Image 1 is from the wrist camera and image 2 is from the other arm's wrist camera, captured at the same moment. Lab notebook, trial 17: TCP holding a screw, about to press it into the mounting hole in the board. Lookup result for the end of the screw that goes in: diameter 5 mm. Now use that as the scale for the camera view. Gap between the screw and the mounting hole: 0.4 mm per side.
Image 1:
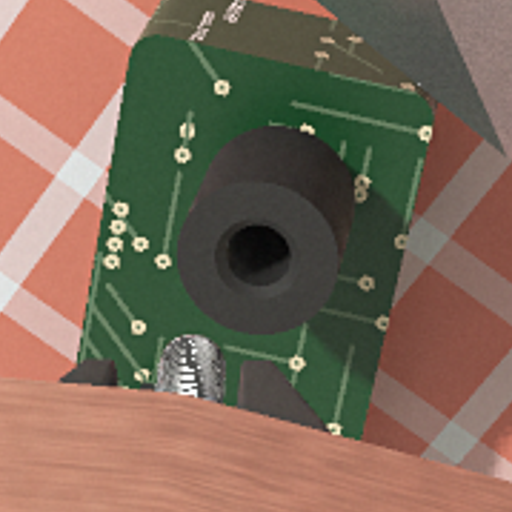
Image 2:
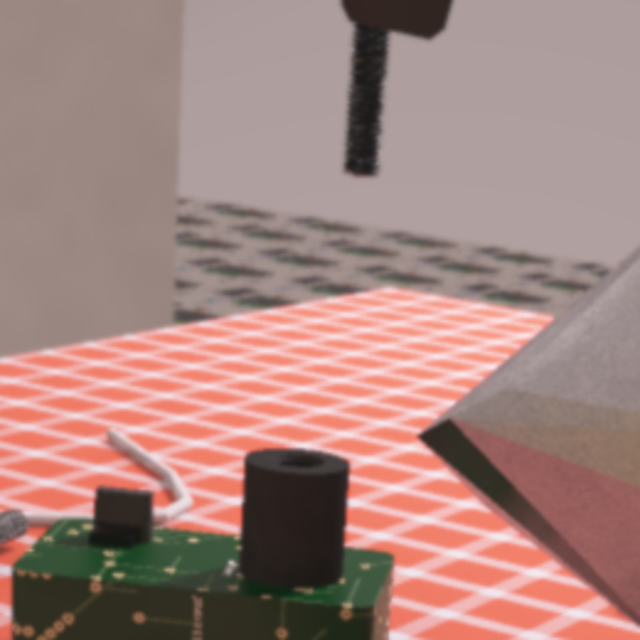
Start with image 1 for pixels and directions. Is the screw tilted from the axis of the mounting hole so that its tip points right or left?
left

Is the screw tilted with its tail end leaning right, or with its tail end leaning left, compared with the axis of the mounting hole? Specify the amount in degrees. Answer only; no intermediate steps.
6° right

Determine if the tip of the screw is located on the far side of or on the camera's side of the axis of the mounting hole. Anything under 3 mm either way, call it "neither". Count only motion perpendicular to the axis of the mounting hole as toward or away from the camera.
camera's side

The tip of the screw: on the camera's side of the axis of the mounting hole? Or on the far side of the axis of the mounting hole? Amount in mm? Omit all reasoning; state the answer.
5.6 mm to the camera's side
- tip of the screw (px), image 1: [192, 364]
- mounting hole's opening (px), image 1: [257, 259]
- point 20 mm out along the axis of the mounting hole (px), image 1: [225, 346]
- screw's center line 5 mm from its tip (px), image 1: [189, 391]
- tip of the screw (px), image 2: [361, 173]
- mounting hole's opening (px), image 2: [297, 460]
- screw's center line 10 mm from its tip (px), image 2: [366, 92]
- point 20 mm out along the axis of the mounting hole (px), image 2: [306, 309]
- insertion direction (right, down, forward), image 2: [-0.08, 0.92, 0.38]
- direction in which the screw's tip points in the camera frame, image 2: [-0.09, 0.88, 0.48]
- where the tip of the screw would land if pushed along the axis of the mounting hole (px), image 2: [341, 463]
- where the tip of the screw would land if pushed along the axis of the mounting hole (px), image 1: [258, 195]

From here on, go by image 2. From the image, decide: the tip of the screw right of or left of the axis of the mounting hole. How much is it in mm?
5.9 mm right
